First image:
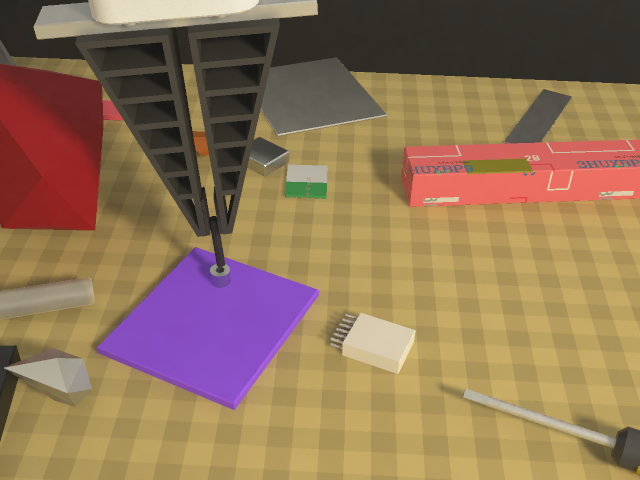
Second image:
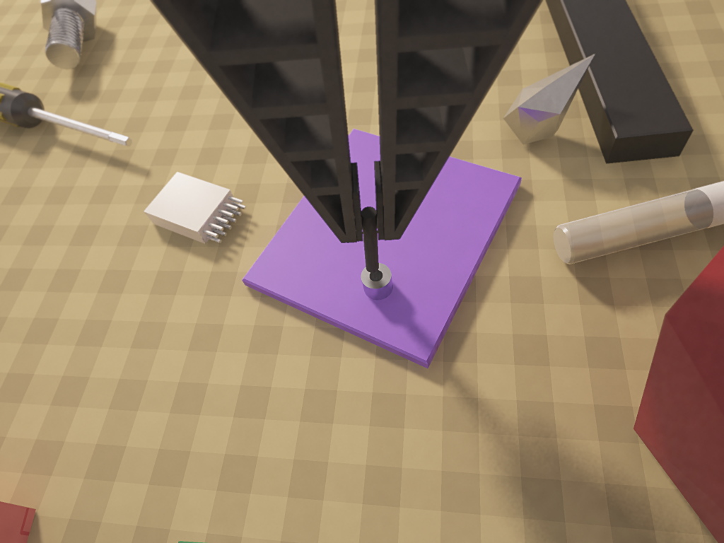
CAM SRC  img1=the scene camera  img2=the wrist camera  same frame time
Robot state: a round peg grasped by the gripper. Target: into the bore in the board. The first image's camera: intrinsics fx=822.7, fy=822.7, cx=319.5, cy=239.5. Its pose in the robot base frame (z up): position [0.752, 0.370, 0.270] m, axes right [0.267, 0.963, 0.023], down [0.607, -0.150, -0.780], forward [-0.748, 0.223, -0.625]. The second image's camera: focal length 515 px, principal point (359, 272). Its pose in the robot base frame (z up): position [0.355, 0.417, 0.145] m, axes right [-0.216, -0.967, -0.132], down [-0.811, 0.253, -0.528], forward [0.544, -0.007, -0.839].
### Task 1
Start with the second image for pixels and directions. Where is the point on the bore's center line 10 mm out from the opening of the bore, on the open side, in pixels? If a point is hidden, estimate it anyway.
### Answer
(372, 258)
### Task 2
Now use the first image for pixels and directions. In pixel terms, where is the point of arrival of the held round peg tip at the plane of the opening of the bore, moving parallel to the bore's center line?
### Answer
(221, 270)
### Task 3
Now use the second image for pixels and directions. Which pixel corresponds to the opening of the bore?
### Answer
(376, 275)
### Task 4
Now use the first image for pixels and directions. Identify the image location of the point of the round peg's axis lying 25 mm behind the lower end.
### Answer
(214, 223)
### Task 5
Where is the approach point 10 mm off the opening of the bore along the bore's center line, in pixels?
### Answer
(218, 254)
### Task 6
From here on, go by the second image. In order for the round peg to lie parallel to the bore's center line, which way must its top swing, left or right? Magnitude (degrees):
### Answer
left, 4 deg
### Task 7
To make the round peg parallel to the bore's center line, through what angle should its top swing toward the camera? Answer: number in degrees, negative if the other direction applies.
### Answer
-1
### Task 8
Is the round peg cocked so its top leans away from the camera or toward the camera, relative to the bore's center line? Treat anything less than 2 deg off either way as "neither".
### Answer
neither
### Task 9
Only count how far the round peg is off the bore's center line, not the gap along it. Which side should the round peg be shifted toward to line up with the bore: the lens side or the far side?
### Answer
the lens side
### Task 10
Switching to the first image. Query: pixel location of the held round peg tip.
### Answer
(221, 264)
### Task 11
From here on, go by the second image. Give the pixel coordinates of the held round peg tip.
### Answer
(372, 267)
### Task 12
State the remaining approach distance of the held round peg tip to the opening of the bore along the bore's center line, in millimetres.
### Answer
4.1 mm
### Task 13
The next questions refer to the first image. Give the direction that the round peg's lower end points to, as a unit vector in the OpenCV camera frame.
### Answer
[0.05, 0.78, 0.62]
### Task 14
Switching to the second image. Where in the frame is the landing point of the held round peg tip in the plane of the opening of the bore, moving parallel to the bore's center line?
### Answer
(373, 274)
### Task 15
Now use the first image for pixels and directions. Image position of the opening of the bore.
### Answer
(219, 269)
